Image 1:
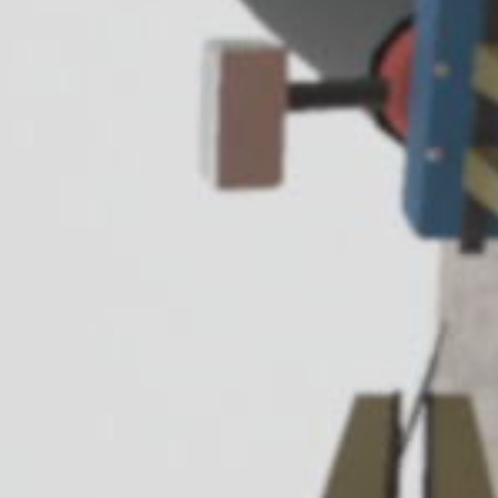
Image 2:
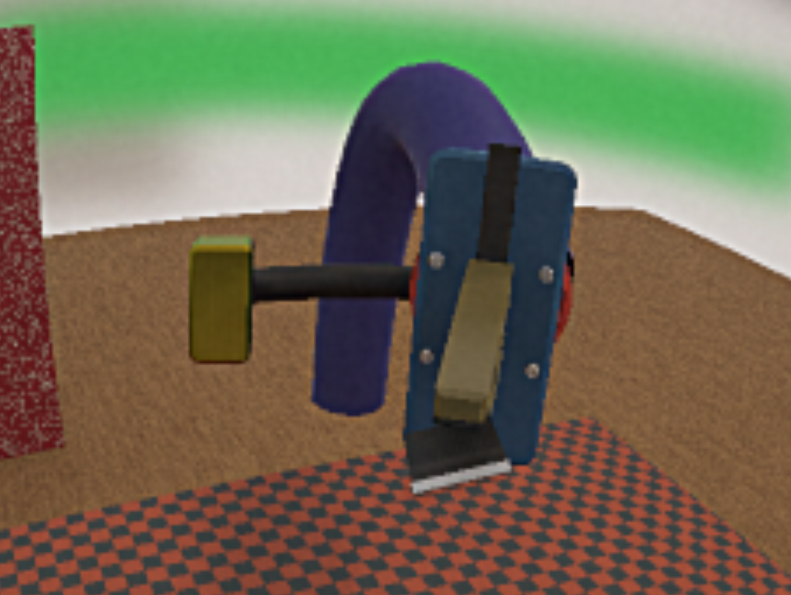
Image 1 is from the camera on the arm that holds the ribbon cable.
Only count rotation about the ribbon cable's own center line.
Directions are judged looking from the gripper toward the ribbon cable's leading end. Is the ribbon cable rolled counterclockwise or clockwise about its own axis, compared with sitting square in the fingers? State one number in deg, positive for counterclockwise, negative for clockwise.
-18
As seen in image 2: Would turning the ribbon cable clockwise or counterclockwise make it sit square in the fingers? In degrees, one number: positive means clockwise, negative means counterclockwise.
18
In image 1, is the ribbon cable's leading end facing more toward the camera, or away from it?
away
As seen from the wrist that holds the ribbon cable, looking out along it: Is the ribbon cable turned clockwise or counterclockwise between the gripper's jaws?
clockwise
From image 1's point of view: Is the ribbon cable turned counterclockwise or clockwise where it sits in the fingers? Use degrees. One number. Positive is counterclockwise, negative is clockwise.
-18
